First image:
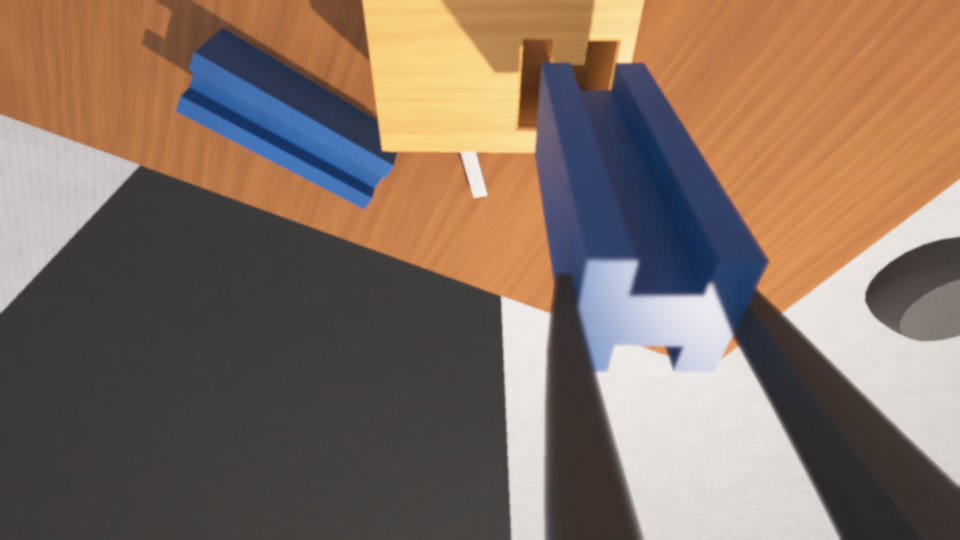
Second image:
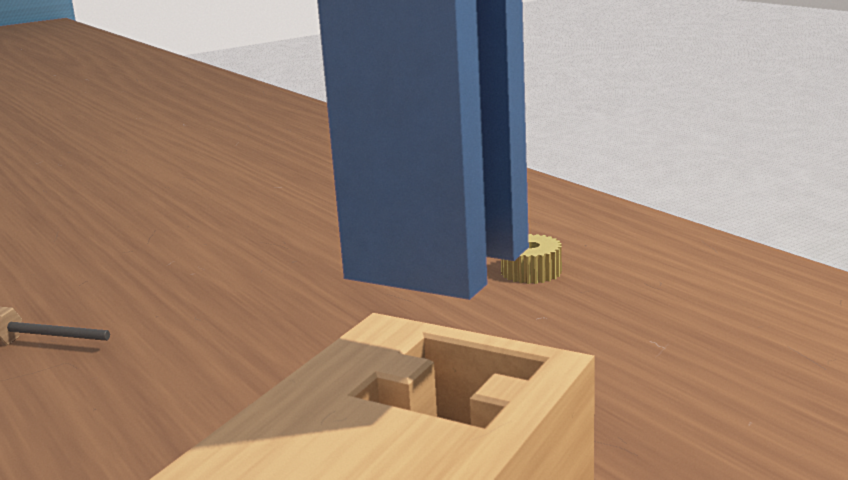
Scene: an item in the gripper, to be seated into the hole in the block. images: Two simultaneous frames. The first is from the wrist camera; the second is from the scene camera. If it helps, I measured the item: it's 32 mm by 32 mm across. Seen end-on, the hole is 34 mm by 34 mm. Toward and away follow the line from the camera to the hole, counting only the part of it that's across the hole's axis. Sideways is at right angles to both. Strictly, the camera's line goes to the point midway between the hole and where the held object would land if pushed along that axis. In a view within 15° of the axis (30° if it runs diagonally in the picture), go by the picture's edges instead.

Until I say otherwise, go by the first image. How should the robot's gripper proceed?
Move the item 4.4 mm left and 2.0 mm away from the camera. Then guide it straight in.
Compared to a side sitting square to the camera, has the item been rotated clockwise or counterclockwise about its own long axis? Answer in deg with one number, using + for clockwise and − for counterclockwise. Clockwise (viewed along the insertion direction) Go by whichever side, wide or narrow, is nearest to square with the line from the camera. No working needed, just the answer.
25
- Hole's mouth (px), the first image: (565, 87)
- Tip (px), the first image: (585, 110)
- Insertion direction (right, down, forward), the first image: [0.00, -0.67, 0.74]
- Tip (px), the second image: (438, 263)
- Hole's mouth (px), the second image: (451, 375)
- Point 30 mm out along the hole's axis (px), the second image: (445, 259)
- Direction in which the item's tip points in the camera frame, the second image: [0.06, 0.93, 0.35]
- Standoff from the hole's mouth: 27.4 mm
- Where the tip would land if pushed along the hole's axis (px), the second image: (444, 367)
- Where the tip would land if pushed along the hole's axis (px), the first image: (574, 78)
